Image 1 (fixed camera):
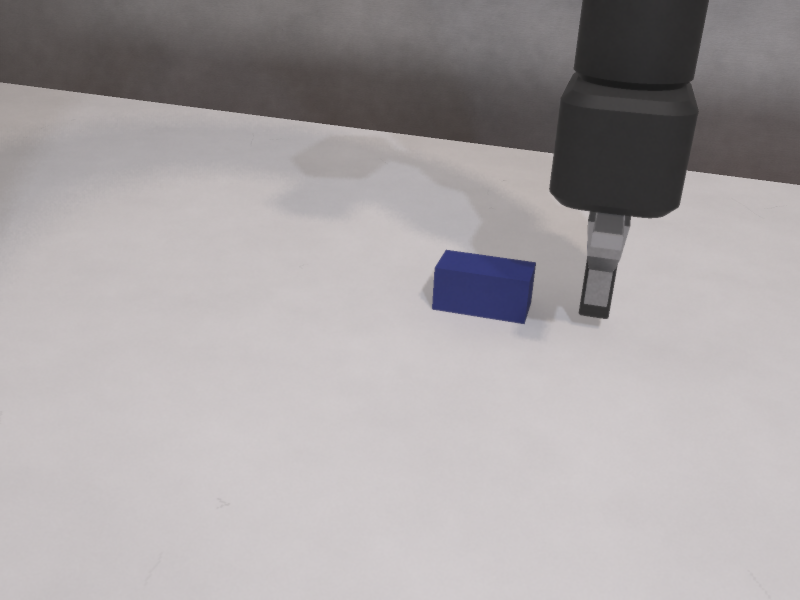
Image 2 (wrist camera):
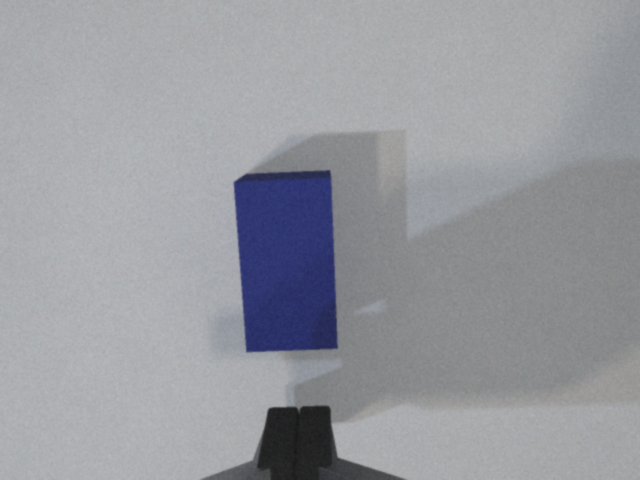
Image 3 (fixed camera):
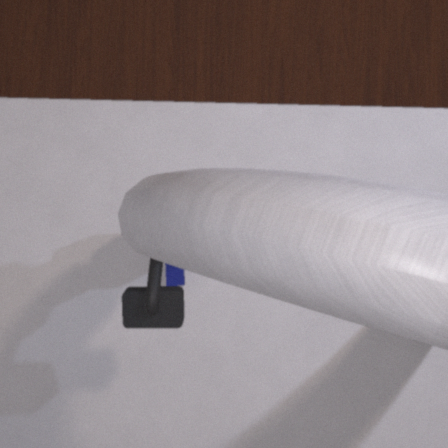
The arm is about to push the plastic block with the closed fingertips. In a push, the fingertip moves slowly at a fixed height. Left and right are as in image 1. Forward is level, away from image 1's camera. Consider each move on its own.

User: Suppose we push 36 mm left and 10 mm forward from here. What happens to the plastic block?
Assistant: It slides along with almost no turn.

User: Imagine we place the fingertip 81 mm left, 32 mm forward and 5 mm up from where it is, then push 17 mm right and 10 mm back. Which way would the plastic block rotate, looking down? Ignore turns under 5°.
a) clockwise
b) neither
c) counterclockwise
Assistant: b

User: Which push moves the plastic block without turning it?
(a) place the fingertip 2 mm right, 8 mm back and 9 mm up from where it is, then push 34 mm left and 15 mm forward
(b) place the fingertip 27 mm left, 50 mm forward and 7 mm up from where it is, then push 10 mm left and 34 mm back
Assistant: (a)
